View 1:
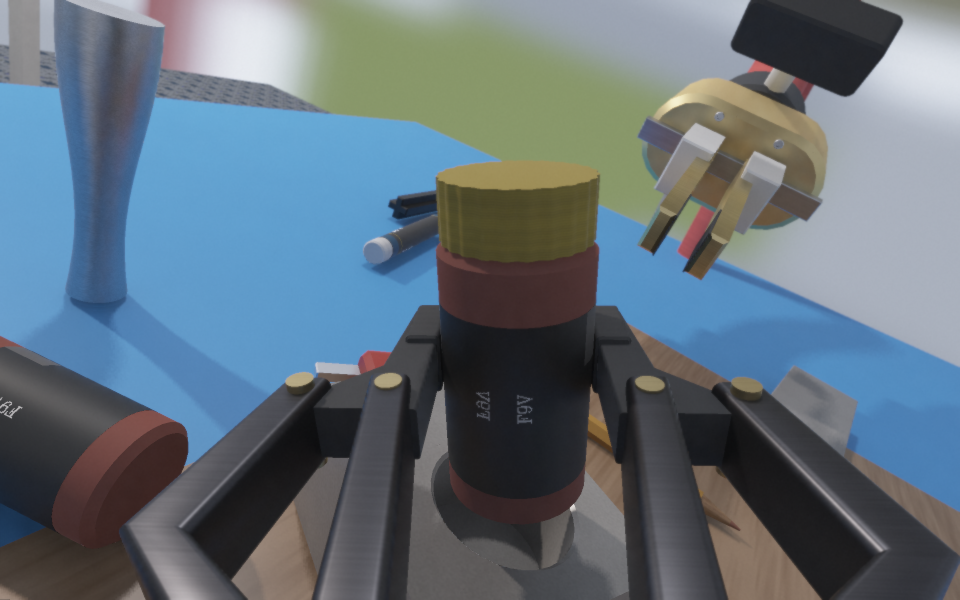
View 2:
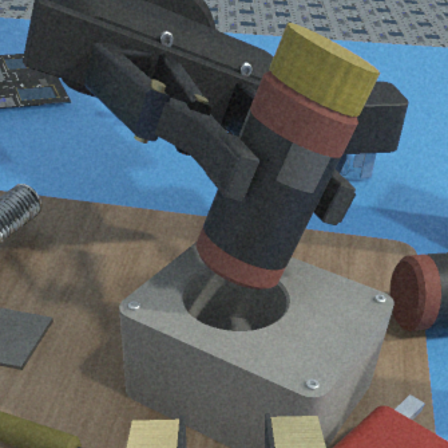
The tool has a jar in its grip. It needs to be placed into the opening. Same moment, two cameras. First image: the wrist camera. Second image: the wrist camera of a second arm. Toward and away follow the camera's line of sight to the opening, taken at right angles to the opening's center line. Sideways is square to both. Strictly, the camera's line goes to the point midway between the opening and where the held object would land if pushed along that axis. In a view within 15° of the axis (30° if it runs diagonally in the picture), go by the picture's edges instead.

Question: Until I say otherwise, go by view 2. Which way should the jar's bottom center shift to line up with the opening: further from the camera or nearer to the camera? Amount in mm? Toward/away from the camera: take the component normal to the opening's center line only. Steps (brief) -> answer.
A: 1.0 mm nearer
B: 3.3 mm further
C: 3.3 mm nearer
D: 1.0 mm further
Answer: View 2: bottom at [235, 266], opening at [235, 296]
View 1: bottom at [516, 478], opening at [506, 499]
Let g be the gap along the axis, d the offset away from view 2's camera, and s the offset to the right in view 2
s ≈ -0.5 mm
In view 2 it looks 9.9 mm out along the axis: 0.82 g + 0.58 d = 9.9
In view 1 it looks 5.1 mm out along the axis: 0.75 g - 0.65 d + 0.09 s = 5.1
Solving: g = 9.7 mm, d = 3.3 mm
Answer: C
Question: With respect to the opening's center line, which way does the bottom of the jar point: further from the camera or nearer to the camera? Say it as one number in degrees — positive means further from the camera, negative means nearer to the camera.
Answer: -9
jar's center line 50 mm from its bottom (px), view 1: [516, 279]
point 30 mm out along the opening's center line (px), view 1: [553, 405]
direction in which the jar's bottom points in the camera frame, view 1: [0.03, 0.92, 0.40]
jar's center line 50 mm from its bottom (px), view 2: [301, 121]
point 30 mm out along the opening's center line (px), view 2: [241, 217]
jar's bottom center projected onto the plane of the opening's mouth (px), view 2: [234, 290]
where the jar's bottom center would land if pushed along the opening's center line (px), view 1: [502, 507]
